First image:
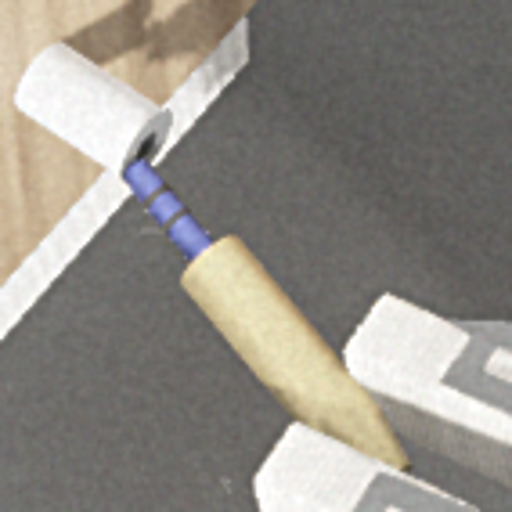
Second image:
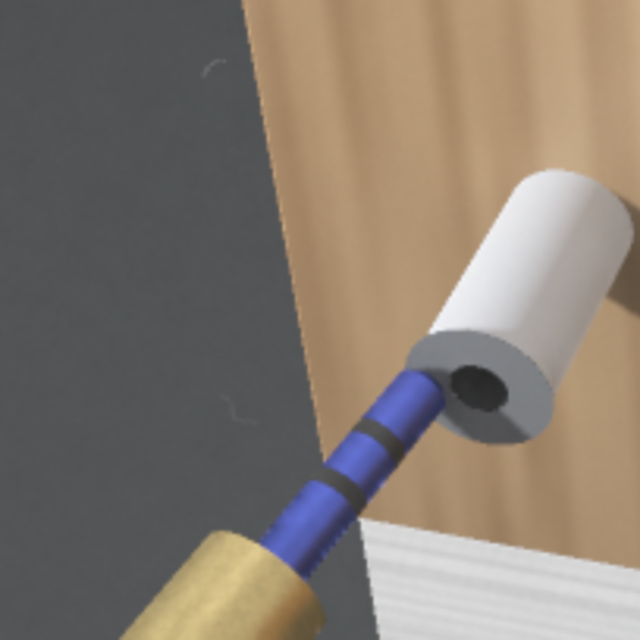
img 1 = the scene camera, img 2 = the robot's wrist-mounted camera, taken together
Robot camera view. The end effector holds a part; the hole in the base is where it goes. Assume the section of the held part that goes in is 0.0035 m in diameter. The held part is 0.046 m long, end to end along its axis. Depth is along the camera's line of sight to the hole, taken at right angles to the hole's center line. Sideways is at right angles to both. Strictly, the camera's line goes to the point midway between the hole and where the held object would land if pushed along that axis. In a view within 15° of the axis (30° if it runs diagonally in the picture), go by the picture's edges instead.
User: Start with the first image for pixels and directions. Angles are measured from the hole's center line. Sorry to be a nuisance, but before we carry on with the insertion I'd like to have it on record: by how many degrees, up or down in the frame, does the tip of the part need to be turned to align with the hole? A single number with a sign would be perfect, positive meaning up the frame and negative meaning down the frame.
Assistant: -15.6°
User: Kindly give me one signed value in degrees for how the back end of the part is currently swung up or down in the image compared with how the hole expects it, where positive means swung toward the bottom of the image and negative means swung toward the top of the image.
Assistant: +15.6°
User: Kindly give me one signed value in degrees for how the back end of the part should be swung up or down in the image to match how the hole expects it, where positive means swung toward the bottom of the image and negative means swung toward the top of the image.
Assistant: -15.6°
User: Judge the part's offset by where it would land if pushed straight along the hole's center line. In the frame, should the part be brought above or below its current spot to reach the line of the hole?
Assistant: Above
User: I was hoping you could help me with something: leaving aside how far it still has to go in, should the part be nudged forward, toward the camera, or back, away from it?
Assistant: back
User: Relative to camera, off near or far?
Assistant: Near
